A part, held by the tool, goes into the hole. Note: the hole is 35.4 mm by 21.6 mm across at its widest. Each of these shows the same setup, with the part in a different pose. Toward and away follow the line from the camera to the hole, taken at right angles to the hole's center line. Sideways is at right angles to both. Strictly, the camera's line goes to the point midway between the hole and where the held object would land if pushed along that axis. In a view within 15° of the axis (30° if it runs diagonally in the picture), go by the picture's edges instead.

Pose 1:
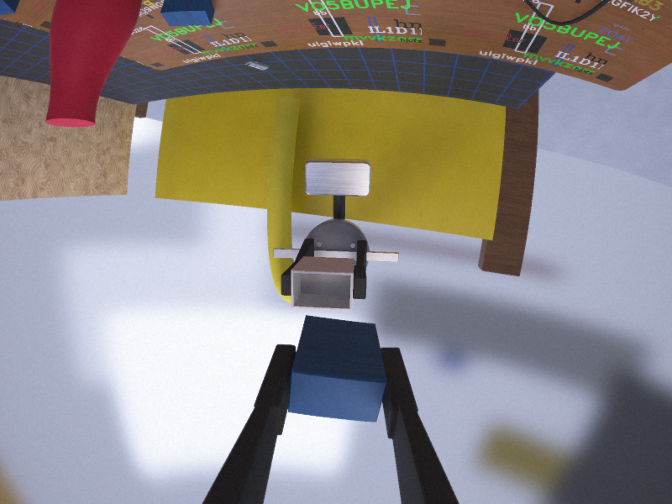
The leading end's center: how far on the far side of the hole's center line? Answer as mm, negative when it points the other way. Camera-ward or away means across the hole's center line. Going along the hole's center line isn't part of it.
7

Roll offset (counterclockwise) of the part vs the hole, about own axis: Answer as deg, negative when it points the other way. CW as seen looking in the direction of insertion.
-6

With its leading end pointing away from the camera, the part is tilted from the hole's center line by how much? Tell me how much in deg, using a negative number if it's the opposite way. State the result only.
-3

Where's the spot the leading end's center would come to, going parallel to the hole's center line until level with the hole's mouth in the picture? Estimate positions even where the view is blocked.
(342,307)

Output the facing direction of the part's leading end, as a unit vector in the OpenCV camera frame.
[0.02, -0.23, 0.97]

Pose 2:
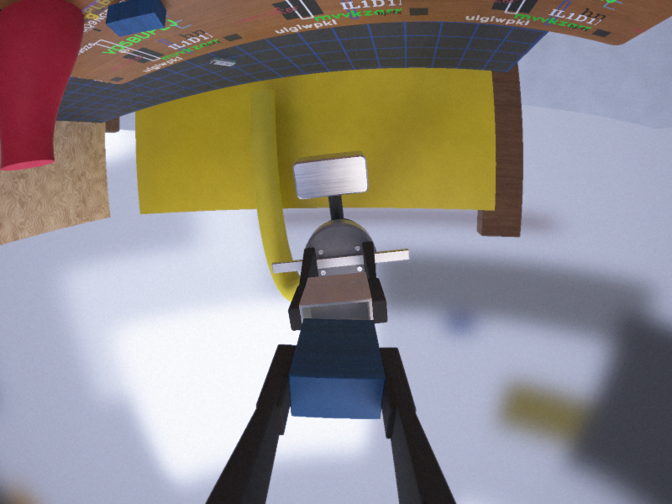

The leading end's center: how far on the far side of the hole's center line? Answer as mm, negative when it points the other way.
0

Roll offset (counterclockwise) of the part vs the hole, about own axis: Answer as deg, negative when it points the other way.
-8

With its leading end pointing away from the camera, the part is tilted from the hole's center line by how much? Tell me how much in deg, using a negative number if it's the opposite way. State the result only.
0

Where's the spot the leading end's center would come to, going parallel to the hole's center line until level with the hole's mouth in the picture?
(338,323)

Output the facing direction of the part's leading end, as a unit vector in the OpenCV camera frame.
[0.02, -0.23, 0.97]

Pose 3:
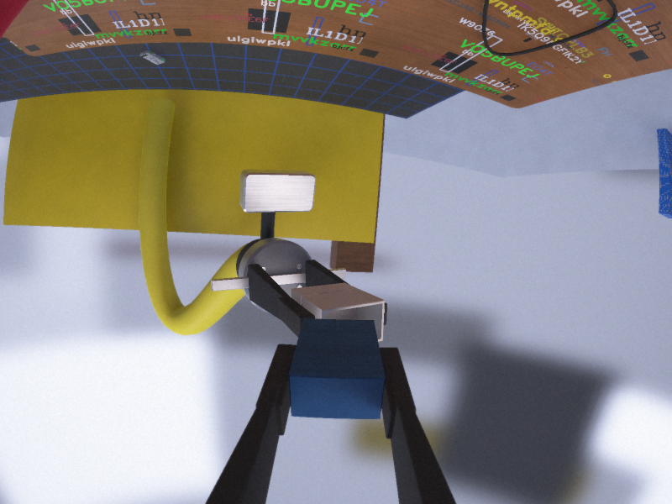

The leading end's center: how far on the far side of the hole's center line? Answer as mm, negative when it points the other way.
-12

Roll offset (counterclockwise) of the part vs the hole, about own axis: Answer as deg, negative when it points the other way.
0

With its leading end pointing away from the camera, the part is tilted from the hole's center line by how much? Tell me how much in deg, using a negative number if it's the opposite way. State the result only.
19

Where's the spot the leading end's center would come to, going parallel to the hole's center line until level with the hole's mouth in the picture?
(329,330)

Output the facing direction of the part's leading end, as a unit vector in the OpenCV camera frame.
[0.02, -0.23, 0.97]

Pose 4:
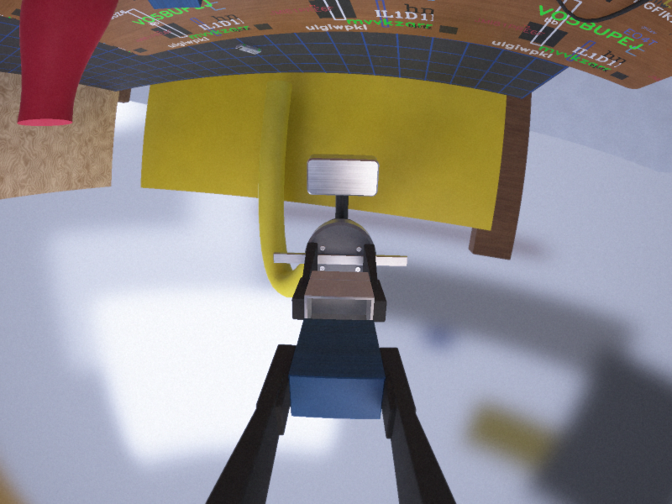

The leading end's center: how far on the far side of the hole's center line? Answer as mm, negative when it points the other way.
0

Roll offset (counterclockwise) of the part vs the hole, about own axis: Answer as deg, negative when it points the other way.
0

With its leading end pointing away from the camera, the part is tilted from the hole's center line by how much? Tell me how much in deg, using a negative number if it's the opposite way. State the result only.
0

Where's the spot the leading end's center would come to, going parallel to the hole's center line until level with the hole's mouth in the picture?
(338,317)

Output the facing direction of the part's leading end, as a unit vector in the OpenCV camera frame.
[0.02, -0.23, 0.97]

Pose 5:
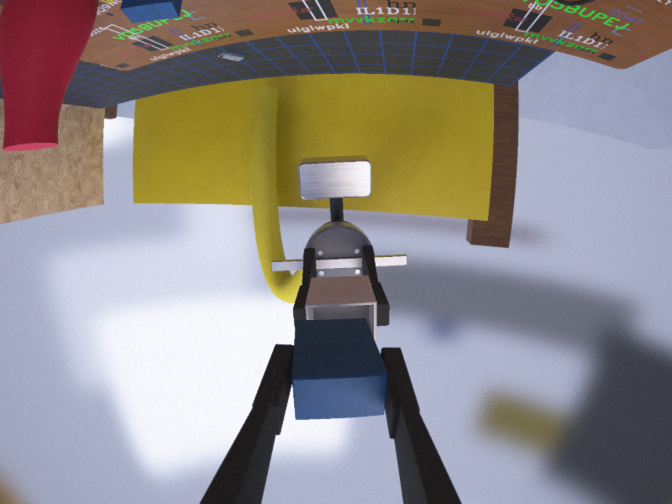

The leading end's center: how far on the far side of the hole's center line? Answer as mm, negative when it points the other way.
-2

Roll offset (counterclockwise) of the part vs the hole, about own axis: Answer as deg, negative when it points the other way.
-3

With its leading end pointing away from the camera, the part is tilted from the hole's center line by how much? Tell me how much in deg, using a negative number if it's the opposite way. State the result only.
0

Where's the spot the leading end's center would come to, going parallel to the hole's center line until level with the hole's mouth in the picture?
(331,320)

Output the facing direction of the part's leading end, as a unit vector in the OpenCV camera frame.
[-0.09, -0.23, 0.97]

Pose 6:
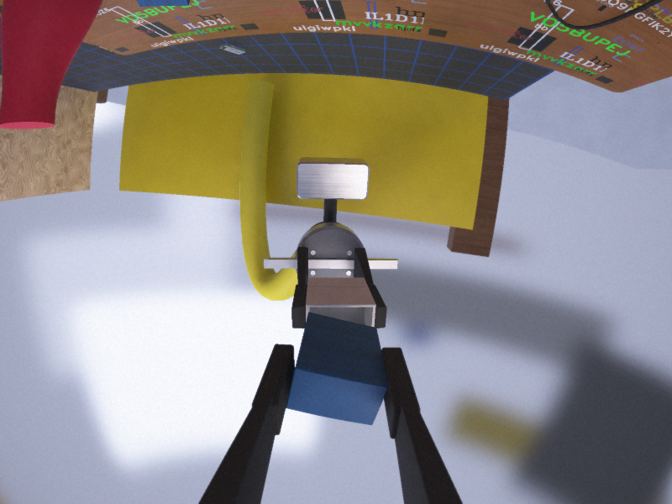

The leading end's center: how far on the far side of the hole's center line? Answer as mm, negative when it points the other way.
-4

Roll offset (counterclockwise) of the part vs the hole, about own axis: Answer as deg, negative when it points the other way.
-13

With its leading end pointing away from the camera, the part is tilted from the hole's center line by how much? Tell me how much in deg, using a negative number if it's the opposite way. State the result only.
1

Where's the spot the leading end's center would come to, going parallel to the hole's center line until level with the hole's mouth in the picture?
(335,318)

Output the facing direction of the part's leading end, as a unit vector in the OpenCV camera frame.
[0.02, -0.23, 0.97]

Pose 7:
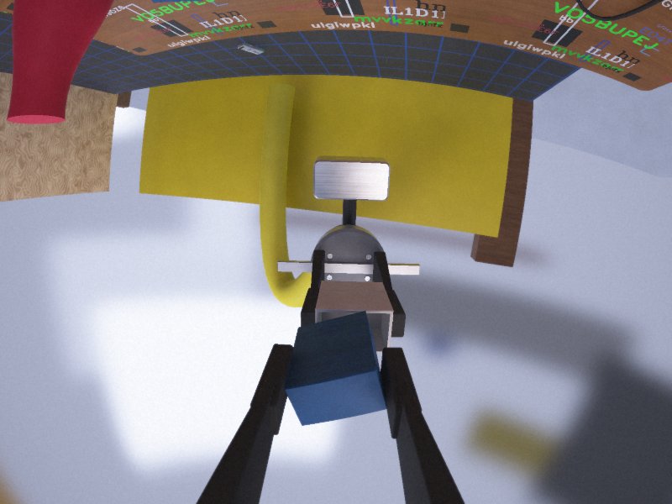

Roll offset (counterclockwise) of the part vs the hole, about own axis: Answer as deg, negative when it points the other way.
17

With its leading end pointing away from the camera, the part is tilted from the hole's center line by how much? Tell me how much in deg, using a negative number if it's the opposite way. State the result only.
-3

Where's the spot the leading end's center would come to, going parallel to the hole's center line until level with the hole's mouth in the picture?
(337,332)

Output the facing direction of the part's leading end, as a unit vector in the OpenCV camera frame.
[0.00, -0.25, 0.97]

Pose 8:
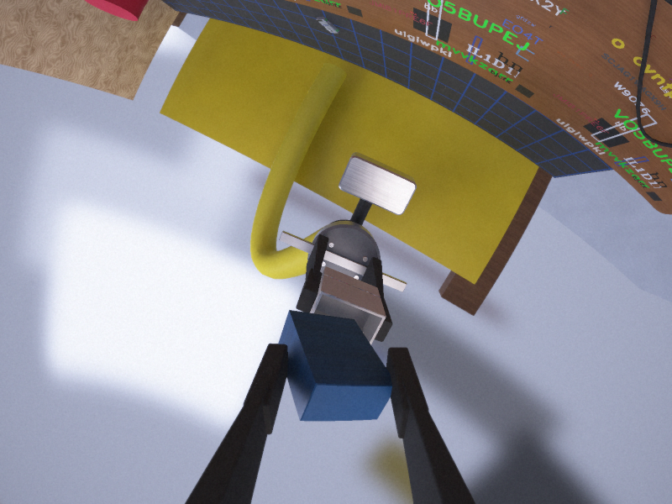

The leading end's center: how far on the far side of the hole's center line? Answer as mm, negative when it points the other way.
-4

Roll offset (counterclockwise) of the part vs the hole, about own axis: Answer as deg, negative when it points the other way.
4

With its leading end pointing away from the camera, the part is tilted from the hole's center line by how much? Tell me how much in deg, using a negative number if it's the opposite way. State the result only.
-8

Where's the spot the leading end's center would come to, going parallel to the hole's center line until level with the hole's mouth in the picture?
(319,314)

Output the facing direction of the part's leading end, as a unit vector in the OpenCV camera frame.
[-0.30, -0.37, 0.88]
